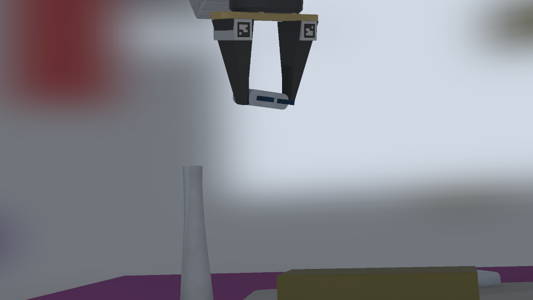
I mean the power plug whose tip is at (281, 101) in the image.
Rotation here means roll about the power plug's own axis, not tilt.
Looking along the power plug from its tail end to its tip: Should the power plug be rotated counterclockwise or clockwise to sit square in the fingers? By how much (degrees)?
Clockwise, 9°
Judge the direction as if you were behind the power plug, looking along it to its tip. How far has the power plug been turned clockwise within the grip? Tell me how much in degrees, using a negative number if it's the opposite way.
-9
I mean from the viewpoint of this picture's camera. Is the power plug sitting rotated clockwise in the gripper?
Yes
